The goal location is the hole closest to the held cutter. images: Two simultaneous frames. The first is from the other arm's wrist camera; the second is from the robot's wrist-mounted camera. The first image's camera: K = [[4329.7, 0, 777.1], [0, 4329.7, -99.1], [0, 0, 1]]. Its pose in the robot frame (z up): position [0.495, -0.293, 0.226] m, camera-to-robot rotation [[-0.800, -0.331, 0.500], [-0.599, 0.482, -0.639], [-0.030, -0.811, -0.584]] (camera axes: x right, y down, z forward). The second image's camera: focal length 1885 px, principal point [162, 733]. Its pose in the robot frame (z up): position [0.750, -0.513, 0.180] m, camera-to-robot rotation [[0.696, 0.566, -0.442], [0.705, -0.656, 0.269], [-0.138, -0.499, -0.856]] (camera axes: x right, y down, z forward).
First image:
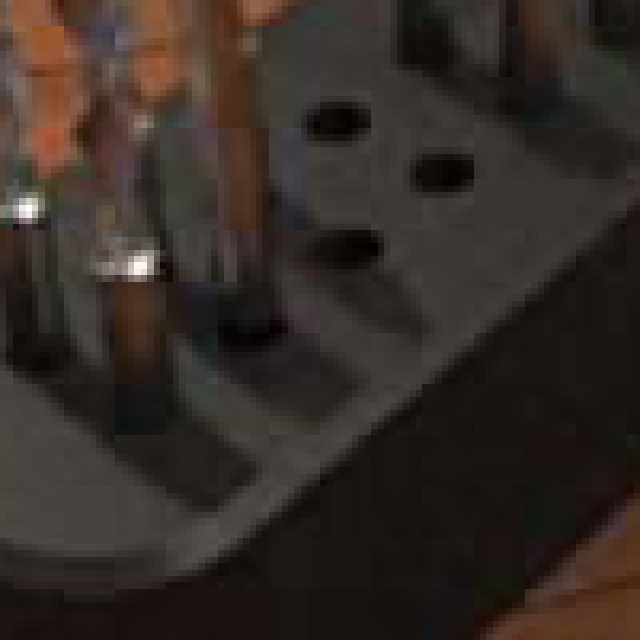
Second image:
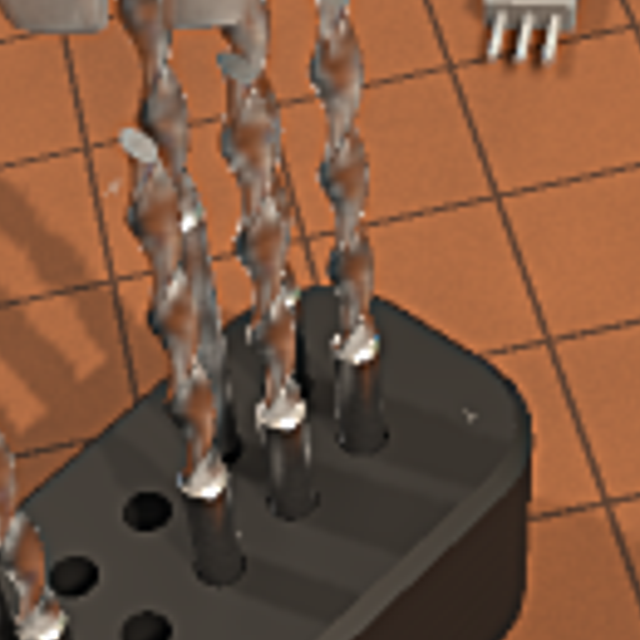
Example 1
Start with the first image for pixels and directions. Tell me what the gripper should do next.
It's lined up and straight, so guide it straight in.
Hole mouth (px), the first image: [250, 328]
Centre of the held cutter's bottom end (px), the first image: [250, 312]
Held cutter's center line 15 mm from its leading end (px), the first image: [224, 136]
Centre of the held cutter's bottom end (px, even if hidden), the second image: [216, 442]
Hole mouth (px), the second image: [218, 448]
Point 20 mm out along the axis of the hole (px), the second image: [193, 305]
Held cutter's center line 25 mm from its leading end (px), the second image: [185, 257]
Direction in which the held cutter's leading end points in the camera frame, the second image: [0.13, 0.50, 0.86]
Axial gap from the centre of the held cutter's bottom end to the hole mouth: 1 mm
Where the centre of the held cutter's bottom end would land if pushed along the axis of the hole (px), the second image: [218, 450]
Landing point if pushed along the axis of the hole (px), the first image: [251, 326]
